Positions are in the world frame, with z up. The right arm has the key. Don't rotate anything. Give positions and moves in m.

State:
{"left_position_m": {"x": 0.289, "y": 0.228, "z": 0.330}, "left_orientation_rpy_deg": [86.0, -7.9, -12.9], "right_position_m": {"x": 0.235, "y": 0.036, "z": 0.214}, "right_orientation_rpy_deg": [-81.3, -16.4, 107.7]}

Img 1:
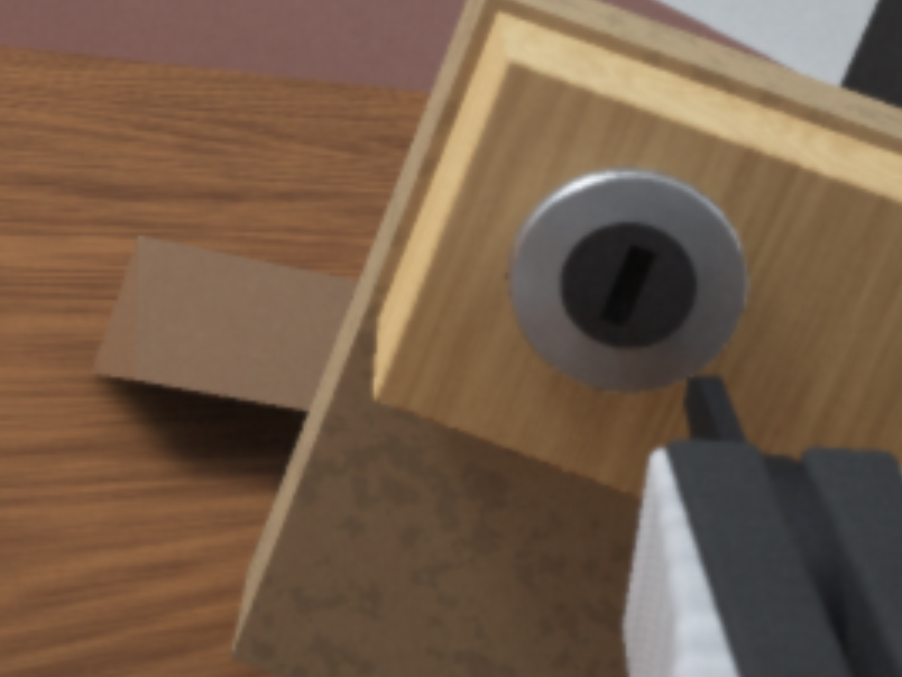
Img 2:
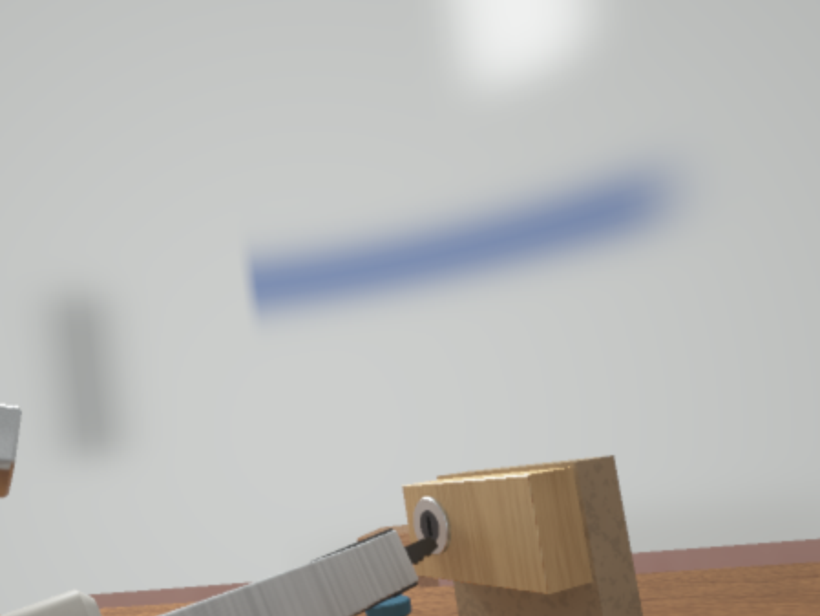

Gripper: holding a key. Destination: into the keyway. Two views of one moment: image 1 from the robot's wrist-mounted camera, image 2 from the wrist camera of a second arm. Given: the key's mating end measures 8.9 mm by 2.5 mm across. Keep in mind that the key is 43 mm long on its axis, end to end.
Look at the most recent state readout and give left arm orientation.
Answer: [86.0, -7.9, -12.9]
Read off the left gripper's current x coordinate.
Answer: 0.289 m
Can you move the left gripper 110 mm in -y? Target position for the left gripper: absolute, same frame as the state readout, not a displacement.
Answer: {"x": 0.289, "y": 0.118, "z": 0.330}
